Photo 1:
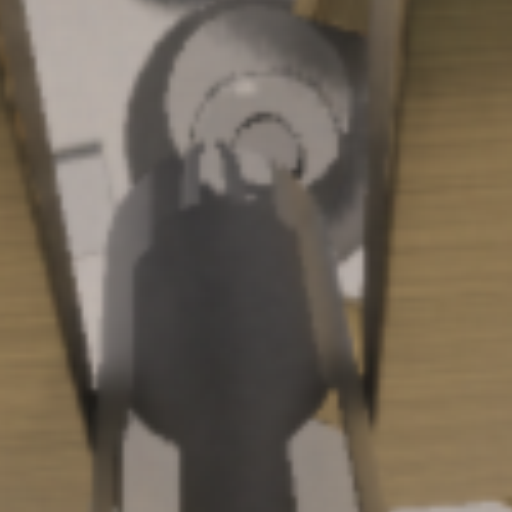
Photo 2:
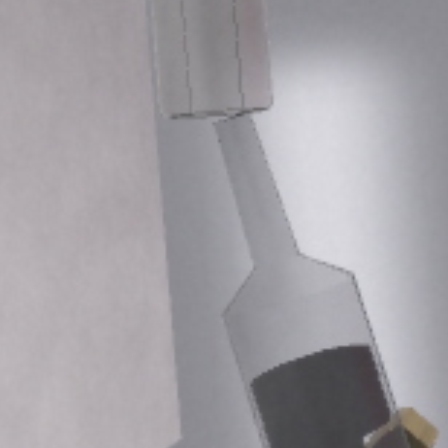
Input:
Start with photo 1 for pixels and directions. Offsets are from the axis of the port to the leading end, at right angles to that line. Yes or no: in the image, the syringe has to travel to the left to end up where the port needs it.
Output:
No
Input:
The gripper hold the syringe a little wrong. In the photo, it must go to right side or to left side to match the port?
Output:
Right side
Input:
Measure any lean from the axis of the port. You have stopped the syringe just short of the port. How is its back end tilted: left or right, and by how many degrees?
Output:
Right, 2.1°
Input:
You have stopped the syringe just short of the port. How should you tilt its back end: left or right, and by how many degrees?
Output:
Left, 2.1°
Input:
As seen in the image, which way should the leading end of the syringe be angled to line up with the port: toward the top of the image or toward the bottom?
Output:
bottom
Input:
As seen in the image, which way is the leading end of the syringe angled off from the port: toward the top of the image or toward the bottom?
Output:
top
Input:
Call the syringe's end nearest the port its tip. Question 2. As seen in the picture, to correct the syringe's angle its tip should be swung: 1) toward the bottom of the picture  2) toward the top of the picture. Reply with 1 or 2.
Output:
1
